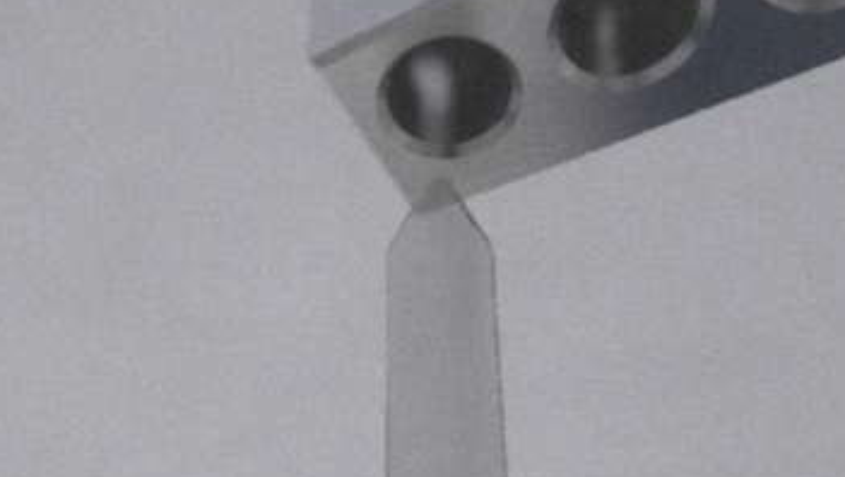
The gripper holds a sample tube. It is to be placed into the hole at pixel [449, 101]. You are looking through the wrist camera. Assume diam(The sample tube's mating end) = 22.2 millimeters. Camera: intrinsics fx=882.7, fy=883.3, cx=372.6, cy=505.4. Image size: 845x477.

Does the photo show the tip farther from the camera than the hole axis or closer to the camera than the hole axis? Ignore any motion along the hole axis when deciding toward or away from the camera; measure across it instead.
farther
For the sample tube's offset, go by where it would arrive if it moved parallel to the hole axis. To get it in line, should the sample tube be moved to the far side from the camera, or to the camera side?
To the camera side, 15.8 mm.
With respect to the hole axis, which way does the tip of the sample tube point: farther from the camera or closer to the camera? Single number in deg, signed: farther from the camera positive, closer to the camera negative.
0
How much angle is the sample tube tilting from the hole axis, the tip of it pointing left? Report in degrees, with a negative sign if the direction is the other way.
0
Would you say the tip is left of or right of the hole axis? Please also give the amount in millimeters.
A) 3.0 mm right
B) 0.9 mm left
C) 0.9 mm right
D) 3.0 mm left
D
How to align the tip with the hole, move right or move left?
right
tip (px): [437, 185]
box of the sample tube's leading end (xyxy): [424, 176, 450, 195]
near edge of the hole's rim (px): [447, 45]
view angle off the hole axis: 41°
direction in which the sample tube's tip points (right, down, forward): [0.01, -0.91, 0.42]
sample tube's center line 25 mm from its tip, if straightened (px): [440, 278]
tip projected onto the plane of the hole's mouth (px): [436, 163]
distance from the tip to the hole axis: 16.1 mm
